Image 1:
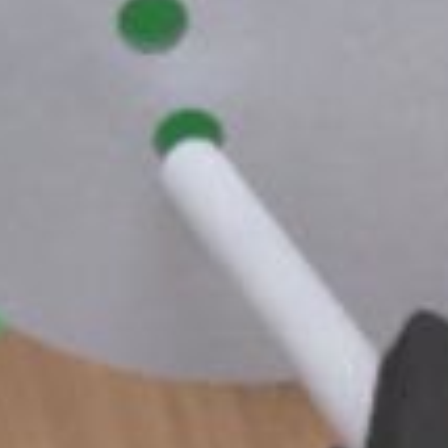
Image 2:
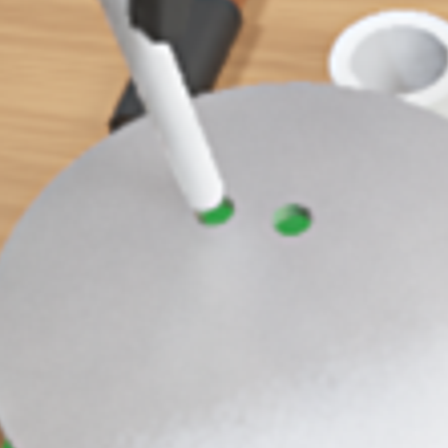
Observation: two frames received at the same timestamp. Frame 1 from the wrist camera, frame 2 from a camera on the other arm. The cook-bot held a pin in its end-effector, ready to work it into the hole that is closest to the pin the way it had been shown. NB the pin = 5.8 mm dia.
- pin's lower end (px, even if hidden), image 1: (191, 167)
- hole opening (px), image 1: (188, 139)
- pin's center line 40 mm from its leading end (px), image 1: (343, 374)
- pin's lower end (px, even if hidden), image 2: (204, 194)
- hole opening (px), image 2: (214, 210)
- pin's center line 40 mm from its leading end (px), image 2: (141, 41)
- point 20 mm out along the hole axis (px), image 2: (192, 119)
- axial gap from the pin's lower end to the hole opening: 3.1 mm
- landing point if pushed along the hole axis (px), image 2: (207, 207)
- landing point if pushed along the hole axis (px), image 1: (188, 151)
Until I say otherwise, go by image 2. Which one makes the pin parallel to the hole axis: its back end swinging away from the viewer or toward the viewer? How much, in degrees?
away, 11 degrees
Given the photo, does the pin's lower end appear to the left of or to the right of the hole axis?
left
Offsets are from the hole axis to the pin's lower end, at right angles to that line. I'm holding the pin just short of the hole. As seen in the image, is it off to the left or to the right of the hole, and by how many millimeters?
To the left, 0.9 mm
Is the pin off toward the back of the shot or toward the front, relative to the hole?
Toward the back
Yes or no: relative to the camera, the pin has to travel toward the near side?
Yes
